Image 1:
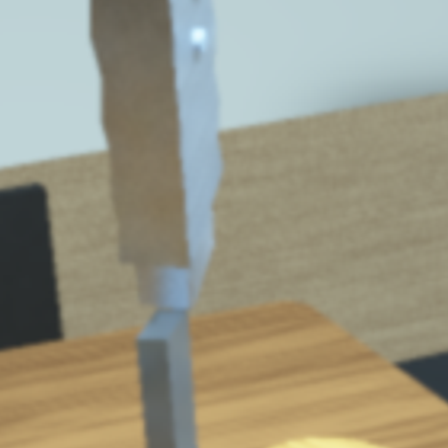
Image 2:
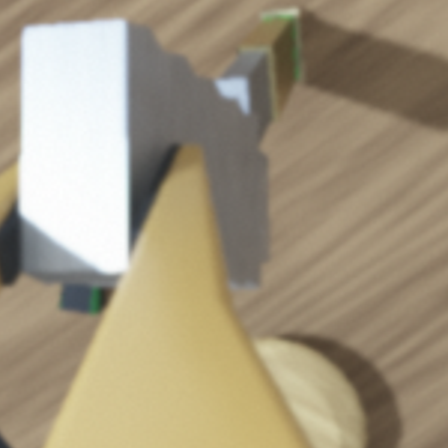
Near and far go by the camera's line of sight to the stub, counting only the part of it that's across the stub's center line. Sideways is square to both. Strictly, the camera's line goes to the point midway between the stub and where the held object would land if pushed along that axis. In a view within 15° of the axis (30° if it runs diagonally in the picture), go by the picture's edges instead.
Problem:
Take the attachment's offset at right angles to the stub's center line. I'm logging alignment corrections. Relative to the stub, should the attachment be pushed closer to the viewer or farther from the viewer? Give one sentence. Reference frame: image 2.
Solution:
It should be pushed closer to the viewer.

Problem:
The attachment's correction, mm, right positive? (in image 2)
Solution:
-8 mm

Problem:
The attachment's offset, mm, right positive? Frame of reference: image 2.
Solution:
8 mm

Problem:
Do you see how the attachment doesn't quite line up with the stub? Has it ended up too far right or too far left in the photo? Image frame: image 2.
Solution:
It's ended up too far right.

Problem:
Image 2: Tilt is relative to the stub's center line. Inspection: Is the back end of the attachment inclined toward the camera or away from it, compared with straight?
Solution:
The back end is inclined 15.6° toward the camera.

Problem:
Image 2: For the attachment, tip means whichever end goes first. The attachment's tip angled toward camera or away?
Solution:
away

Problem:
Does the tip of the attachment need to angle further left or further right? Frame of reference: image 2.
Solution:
Further left

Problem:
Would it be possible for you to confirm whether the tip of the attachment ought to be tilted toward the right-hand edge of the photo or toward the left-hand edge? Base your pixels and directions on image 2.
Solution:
It ought to be tilted toward the left-hand edge.
